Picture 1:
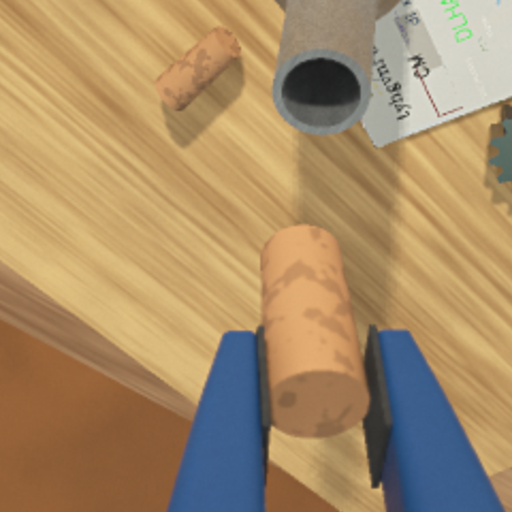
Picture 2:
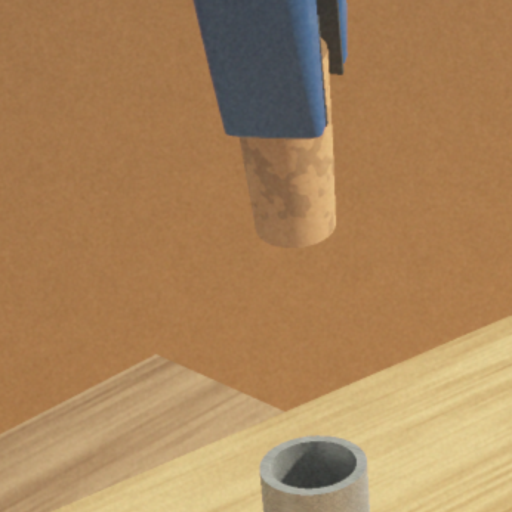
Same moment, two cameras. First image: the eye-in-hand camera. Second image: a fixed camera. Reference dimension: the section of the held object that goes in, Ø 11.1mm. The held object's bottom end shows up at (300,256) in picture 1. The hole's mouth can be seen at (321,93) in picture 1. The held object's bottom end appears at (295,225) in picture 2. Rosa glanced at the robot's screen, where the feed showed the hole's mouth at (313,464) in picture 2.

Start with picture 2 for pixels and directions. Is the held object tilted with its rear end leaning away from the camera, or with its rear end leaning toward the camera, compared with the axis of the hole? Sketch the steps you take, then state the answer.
If it were straight, the held object would be seen about 65° from end-on
It's seen about 56° from end-on
Its rear end leans 65 - 56 = 9° toward the camera, so its tip points away from the camera
So: Toward

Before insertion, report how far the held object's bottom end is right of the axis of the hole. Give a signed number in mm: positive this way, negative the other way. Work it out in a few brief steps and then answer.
Tip at (295,225), hole at (313,464)
Gap along the axis ≈ 36.0 mm
Pushed straight in, it lands at (312,464)
Its miss has a component of 0.8 px left
Scale that way ≈ 7.42 px/mm
Offset = 0.8 / 7.42 = 0.1 mm
So: -0.1
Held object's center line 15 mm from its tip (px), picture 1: (309,342)
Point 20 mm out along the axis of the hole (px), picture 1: (310,176)
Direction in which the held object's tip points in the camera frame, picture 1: [-0.02, -0.76, 0.65]
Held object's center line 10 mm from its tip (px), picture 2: (288,157)
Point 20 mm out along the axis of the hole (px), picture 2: (304,336)
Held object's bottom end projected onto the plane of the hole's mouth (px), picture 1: (320,94)
